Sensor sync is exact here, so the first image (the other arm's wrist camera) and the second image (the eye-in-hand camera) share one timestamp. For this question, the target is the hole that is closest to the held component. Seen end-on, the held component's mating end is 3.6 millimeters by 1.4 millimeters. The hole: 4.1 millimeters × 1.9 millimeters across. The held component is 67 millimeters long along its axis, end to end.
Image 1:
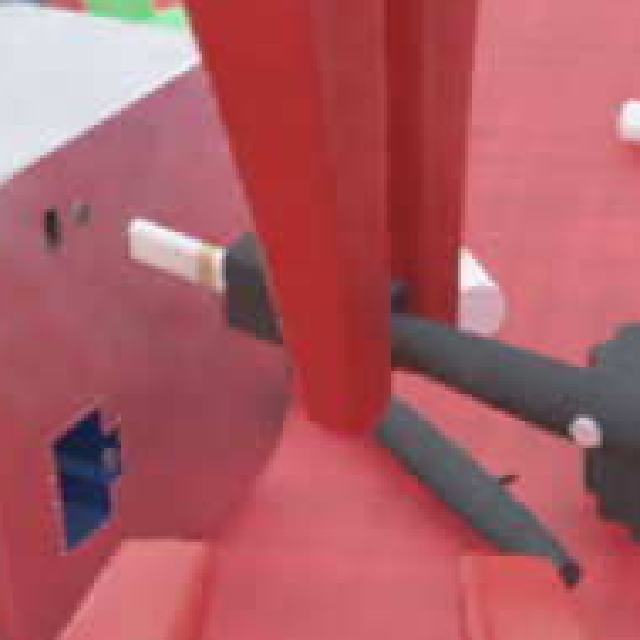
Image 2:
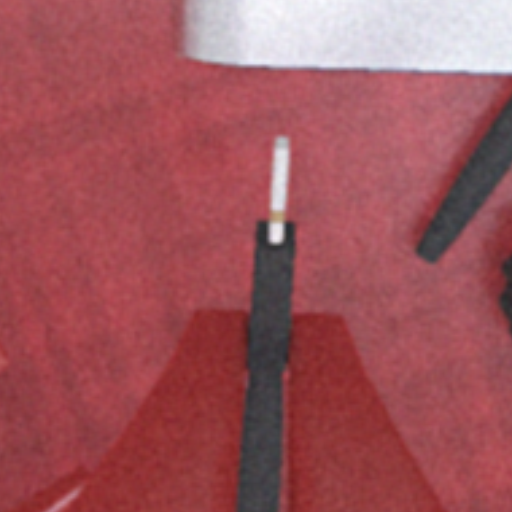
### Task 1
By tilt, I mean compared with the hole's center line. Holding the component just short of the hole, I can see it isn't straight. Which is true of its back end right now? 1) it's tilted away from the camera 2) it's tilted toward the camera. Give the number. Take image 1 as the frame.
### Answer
1
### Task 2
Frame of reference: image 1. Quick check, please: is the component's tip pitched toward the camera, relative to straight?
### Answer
Yes
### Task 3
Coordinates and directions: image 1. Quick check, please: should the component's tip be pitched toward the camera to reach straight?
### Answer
No
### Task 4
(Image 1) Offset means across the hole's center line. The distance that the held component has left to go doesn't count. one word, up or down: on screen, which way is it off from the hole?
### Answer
up
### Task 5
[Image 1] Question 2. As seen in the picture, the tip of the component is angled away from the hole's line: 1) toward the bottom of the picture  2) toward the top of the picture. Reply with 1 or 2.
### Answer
2
